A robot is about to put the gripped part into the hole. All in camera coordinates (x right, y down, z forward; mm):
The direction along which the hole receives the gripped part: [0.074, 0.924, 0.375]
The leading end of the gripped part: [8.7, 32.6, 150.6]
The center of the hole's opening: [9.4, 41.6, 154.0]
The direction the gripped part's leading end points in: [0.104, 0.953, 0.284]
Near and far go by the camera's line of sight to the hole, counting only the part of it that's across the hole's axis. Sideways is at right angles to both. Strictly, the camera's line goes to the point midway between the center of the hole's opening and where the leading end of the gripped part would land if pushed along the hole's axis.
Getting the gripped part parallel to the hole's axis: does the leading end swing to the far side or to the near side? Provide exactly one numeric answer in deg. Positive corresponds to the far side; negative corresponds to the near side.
5.5
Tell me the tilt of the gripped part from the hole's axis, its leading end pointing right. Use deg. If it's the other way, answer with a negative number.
1.8
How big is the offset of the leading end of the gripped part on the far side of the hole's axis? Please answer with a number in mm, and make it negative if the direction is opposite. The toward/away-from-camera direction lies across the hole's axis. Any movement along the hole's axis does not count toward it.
0.2
